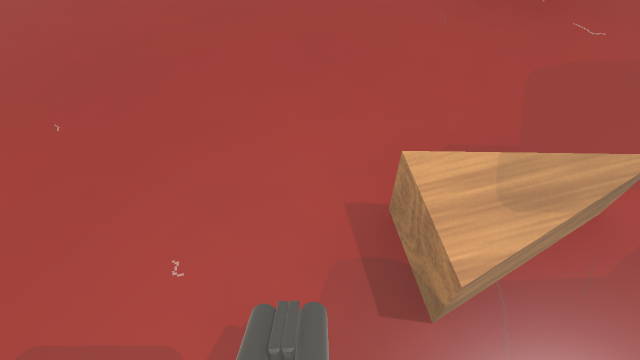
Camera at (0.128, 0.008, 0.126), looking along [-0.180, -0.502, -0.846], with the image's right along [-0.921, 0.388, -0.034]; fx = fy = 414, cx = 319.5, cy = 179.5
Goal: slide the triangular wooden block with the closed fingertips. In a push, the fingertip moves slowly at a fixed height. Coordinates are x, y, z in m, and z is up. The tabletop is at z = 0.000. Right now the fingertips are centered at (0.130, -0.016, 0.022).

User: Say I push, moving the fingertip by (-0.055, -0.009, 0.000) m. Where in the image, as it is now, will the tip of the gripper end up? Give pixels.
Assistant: (465, 222)

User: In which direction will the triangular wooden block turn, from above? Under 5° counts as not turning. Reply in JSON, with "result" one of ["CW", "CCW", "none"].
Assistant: {"result": "none"}

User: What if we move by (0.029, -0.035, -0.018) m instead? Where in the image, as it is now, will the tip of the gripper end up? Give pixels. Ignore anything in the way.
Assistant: (166, 279)
